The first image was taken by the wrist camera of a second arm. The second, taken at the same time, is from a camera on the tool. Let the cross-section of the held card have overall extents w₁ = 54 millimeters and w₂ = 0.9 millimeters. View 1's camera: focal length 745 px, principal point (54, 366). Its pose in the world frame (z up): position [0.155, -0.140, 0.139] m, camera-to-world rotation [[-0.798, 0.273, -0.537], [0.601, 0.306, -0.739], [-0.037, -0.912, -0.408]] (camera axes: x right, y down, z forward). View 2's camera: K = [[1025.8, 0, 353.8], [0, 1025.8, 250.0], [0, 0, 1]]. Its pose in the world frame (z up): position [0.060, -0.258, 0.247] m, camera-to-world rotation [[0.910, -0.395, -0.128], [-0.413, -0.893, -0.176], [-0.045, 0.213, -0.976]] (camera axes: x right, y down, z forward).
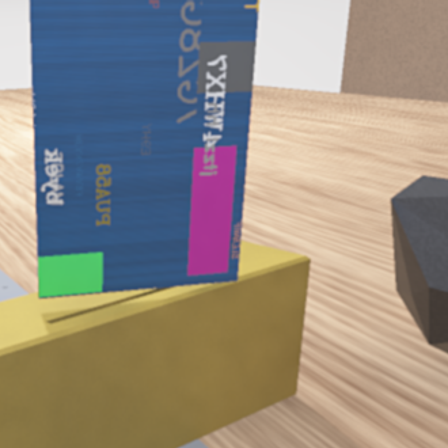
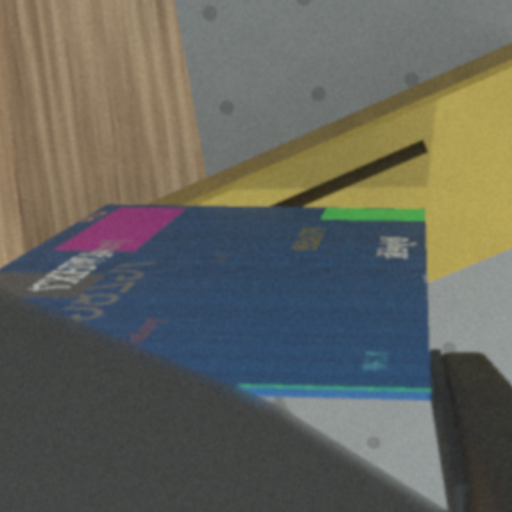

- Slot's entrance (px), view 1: (133, 297)
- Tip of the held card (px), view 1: (140, 289)
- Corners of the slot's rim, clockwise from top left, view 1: (45, 321), (204, 274), (210, 276), (51, 323)
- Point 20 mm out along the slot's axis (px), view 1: (134, 221)
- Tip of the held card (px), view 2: (264, 208)
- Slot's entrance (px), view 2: (275, 210)
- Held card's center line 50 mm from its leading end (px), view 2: (204, 284)
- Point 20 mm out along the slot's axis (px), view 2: (260, 233)
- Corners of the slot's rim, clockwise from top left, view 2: (128, 267), (422, 139), (428, 152), (134, 279)
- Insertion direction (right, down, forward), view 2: [0.04, -0.21, 0.98]
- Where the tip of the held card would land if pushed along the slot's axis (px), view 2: (266, 206)
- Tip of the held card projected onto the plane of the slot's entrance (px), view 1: (140, 297)

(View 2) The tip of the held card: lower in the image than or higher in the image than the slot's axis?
Higher

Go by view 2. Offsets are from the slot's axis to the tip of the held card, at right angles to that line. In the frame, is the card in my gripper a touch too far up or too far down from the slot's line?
up

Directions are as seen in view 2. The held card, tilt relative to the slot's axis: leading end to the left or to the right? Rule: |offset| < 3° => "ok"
ok

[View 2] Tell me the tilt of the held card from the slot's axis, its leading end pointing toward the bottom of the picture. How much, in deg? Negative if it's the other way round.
-0.5

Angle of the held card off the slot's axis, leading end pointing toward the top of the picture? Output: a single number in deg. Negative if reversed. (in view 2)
+0.5

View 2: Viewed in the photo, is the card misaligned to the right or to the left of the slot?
Left

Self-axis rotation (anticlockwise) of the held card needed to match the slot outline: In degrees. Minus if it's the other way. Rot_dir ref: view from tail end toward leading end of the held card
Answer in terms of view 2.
+24.0

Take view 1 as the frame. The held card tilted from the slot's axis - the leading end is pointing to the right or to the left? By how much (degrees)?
Left, 0.8°
